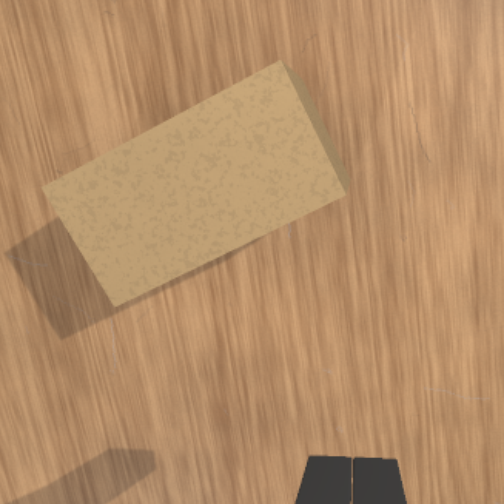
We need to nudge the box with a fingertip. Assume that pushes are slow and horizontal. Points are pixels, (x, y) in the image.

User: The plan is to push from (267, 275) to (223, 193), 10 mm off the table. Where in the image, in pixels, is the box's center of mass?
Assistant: (216, 183)

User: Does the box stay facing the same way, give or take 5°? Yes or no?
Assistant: No
